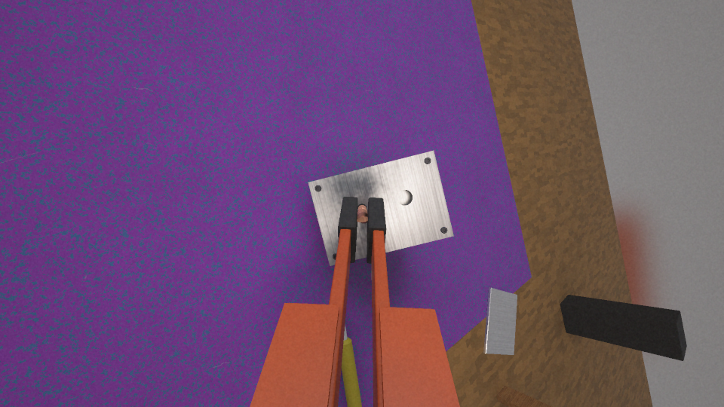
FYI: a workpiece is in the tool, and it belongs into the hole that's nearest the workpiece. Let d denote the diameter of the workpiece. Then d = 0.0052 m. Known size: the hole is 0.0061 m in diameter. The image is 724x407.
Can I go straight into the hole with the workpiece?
Yes. It's lined up and straight, so slide it straight in.
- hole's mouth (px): (362, 208)
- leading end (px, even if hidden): (362, 208)
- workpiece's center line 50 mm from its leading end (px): (362, 217)
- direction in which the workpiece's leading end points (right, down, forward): [0.01, -0.06, 1.00]

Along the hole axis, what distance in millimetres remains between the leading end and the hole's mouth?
Can't tell exactly from nearly end-on: about 2 to 21 mm. A side view would settle it.
